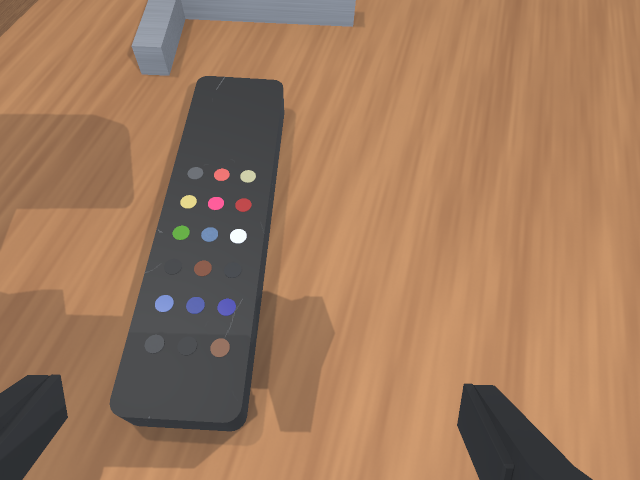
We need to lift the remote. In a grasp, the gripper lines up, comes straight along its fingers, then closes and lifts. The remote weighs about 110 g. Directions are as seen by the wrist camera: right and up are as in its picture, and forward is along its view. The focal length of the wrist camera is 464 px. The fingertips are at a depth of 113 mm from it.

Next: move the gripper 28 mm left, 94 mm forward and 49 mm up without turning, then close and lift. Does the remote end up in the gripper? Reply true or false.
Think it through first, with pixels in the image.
Open fingertips: [119, 215] and [334, 221]
Their height above the table: 11 mm
Way in: clear.
The fingers overlap it by 19 mm from their tips.
Width at the pads: 45 mm
Once gripped, the pads press on it head-on.
Weight: about 110 g
Center of mass: [217, 222]
The pads can hold that.
Answer: true
